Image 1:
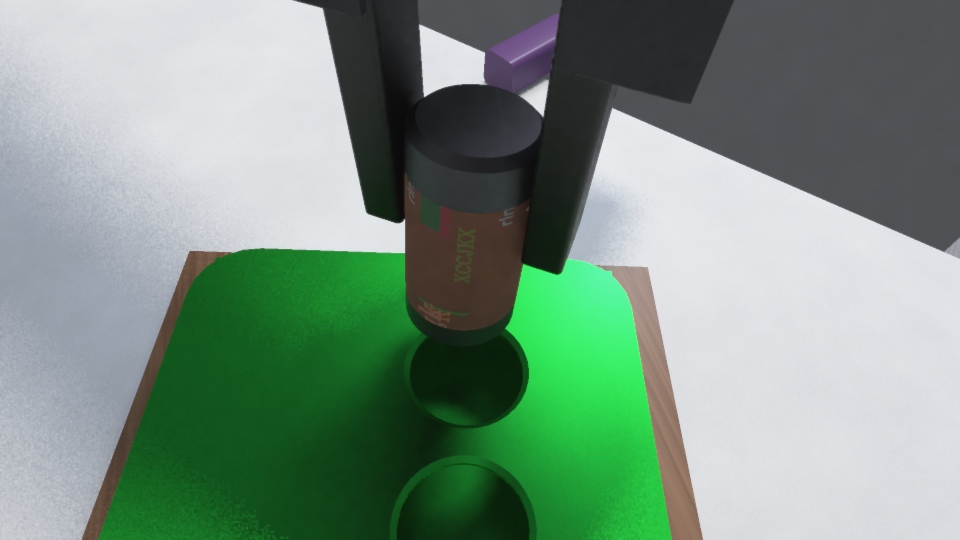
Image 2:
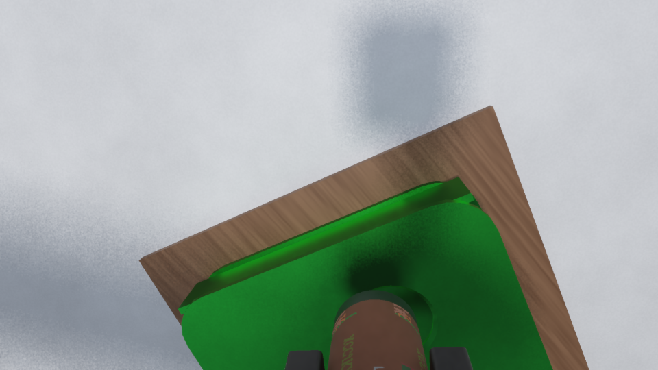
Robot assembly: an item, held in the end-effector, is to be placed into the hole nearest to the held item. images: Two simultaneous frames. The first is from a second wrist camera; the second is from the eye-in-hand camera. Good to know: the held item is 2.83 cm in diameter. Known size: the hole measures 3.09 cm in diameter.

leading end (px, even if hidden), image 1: (459, 306)
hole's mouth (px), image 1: (466, 368)
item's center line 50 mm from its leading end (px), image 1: (475, 152)
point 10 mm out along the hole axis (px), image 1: (468, 350)
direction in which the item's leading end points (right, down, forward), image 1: [-0.08, 0.66, 0.75]
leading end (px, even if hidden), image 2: (375, 325)
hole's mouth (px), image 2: (392, 324)
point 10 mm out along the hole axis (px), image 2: (394, 341)
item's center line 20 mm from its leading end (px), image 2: (376, 361)
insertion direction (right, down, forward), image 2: [0.09, -0.30, 0.95]
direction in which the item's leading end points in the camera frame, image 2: [0.09, -0.21, 0.97]
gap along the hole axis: 13 mm
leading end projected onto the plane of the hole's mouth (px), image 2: (374, 303)
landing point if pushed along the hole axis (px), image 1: (458, 332)
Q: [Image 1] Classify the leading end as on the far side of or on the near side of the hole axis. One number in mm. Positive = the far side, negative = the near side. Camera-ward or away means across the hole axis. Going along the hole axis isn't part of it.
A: 11
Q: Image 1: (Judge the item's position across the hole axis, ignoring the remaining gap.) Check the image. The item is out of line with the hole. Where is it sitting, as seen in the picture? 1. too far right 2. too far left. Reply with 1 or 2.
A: 2
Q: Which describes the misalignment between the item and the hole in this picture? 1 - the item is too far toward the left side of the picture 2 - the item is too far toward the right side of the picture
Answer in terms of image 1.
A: 1
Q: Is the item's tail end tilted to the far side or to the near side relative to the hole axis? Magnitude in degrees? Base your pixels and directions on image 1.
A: far side, 5°
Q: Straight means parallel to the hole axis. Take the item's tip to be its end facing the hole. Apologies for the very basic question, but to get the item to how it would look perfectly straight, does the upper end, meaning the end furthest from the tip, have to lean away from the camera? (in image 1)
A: No
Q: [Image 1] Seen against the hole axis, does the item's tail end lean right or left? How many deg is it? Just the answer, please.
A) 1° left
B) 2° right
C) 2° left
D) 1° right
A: B
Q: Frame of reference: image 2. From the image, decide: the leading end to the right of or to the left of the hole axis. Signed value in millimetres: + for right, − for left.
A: -6
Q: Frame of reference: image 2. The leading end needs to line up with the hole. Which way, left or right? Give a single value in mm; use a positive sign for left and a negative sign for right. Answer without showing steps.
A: -6
